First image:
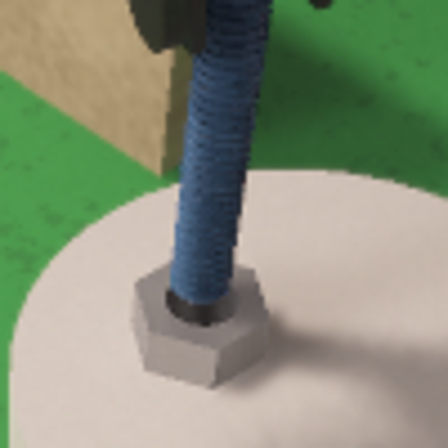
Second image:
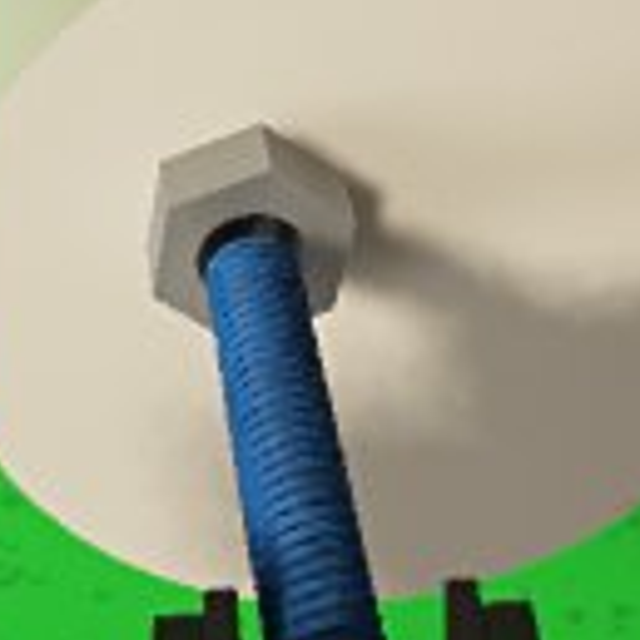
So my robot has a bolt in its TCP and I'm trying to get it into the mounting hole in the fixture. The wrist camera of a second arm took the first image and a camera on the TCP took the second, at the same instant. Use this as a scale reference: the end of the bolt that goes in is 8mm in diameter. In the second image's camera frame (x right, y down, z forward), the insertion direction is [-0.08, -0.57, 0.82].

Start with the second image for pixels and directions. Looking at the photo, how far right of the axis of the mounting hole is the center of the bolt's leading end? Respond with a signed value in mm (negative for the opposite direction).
-0.2
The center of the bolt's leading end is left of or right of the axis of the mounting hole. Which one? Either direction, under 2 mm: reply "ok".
ok
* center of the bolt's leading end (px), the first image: [199, 282]
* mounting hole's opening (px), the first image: [202, 299]
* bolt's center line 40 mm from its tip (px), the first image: [235, 13]
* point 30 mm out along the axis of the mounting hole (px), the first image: [227, 109]
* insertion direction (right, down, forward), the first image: [0.01, 0.61, 0.79]
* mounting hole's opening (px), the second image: [252, 260]
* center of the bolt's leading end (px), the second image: [252, 273]
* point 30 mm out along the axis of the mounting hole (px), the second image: [301, 511]
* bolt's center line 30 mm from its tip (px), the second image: [302, 530]
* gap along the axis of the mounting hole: 2.6 mm
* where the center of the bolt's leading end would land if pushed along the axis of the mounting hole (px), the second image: [248, 254]
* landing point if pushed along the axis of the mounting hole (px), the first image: [198, 297]
